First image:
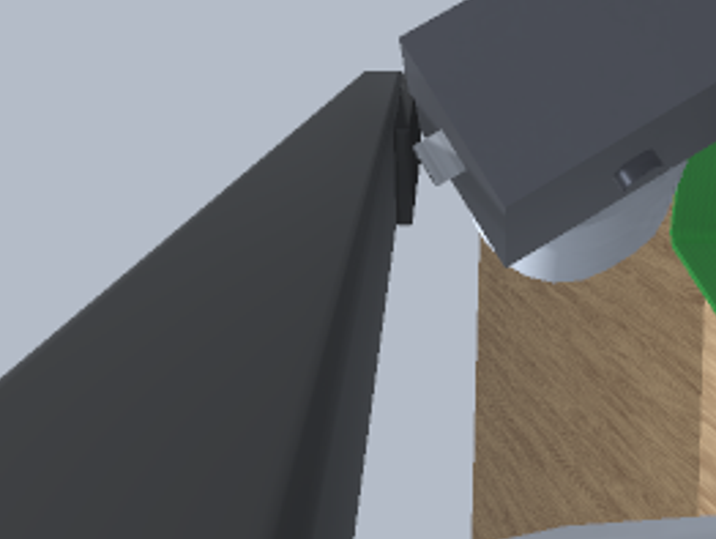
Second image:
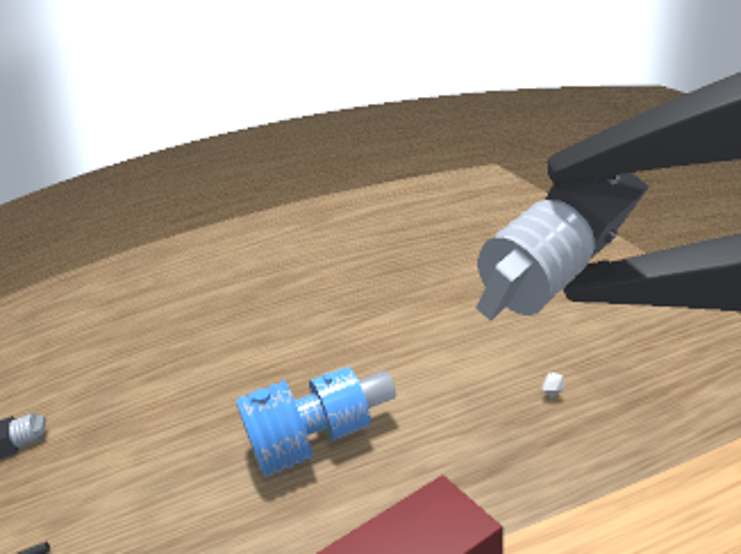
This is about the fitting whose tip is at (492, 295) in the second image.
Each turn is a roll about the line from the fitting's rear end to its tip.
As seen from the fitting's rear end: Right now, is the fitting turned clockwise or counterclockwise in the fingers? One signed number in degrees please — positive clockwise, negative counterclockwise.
-31

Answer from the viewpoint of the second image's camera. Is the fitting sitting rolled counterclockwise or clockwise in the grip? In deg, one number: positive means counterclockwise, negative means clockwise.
-31

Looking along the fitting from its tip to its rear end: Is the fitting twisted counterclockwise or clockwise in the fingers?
clockwise

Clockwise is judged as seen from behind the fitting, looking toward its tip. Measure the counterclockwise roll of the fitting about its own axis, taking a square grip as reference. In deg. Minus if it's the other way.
31
